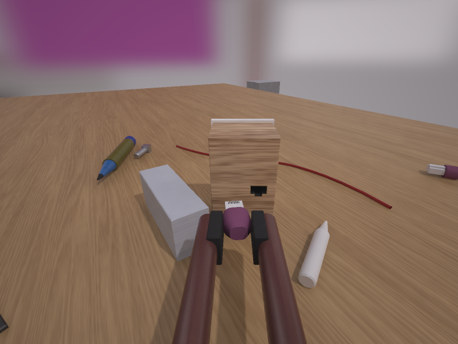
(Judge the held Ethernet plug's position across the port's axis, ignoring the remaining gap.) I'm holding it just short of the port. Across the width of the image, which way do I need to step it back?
To the right.

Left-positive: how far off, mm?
18.7 mm

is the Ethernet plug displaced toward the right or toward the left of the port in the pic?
toward the left

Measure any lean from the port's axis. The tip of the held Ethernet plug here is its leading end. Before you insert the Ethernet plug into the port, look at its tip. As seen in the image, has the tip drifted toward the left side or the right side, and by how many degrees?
The left side, 6 degrees

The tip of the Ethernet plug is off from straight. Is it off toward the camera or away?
away

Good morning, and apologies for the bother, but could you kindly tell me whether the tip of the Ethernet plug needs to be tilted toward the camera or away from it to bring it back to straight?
Toward
